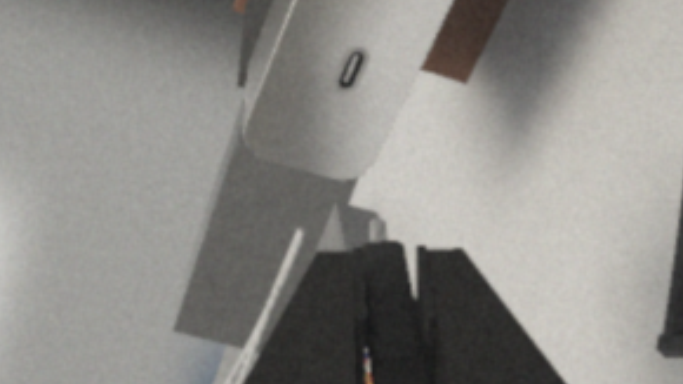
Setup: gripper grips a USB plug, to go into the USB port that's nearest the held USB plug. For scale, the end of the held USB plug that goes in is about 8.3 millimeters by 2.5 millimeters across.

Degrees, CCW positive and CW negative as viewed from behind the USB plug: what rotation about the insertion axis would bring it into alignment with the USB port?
-22°
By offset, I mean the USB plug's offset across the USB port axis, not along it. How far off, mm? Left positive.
-1 mm
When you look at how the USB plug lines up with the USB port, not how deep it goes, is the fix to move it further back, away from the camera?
Yes
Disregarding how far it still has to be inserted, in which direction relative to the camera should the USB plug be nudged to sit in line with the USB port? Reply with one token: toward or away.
away
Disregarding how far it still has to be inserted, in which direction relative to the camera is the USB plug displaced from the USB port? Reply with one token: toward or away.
toward
